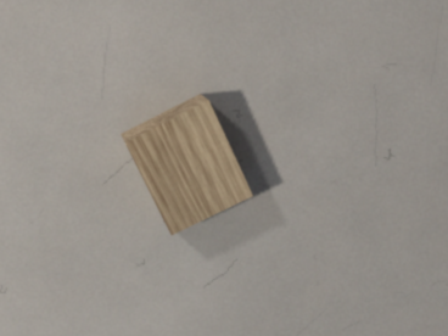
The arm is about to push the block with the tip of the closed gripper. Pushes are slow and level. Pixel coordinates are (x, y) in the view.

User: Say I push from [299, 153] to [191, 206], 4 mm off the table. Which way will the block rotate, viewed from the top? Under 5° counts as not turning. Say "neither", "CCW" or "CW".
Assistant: CW
